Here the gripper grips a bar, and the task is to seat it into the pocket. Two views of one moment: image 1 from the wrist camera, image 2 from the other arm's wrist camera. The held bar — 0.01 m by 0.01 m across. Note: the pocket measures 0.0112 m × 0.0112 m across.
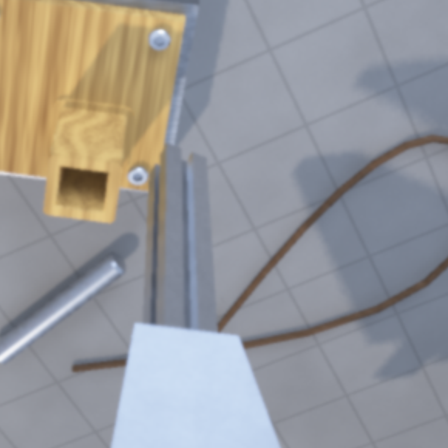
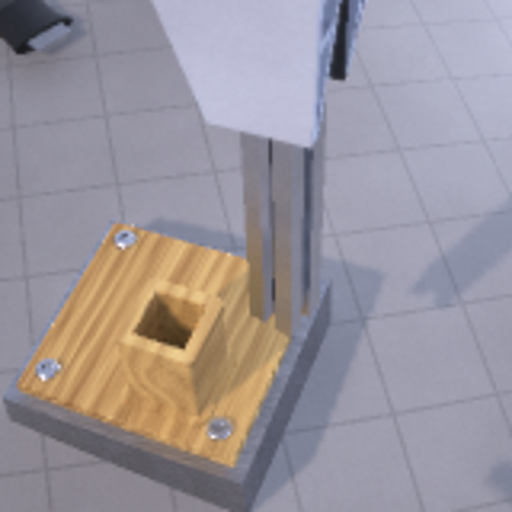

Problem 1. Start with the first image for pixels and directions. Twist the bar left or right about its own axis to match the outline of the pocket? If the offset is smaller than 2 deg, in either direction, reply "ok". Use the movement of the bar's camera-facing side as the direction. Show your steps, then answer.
Across its leading end, its midline runs from (157, 159) to (197, 174)
Matched to the pocket, that would run from (155, 163) to (199, 169)
So it's rolled about 16° right
Answer: left

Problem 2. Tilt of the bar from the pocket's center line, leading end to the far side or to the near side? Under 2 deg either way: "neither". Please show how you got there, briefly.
If it were straight, the bar would be seen about 36° from end-on
It's seen about 36° from end-on
Its rear end leans 36 - 36 = 0°
Answer: neither

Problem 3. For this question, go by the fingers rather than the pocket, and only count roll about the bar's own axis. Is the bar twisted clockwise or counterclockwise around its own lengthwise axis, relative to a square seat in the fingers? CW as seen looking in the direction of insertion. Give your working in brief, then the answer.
Across its leading end, its midline runs from (157, 159) to (197, 174)
Square in the fingers, that would run from (155, 163) to (199, 169)
So it's rolled about 16° clockwise
Answer: clockwise

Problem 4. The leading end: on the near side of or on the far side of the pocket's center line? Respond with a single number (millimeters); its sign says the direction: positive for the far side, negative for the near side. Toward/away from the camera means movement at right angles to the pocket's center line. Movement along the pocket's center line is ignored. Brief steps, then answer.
The first image: leading end at (177, 166), pocket at (82, 190)
The second image: leading end at (284, 309), pocket at (169, 319)
Let g be the gap along the axis, d the offset away from the first image's camera, and s the offset to the right in the first image
s ≈ 21.5 mm
In the first image it looks -8.4 mm out along the axis: 0.61 g + 0.79 d - 0.07 s = -8.4
In the second image it looks -2.0 mm out along the axis: 0.59 g - 0.71 d - 0.39 s = -2.0
Solving: g = 0.2 mm, d = -8.9 mm
Answer: -8.9
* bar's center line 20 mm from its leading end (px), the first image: (178, 224)
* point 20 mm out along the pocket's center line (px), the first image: (72, 248)
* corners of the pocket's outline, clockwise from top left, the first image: (60, 167), (108, 173), (103, 212), (56, 206)
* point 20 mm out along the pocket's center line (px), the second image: (159, 256)
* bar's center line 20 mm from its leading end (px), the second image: (284, 246)
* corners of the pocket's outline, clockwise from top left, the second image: (156, 290), (205, 305), (183, 349), (132, 332)
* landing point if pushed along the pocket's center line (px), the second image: (284, 310)
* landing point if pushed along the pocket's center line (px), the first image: (177, 166)
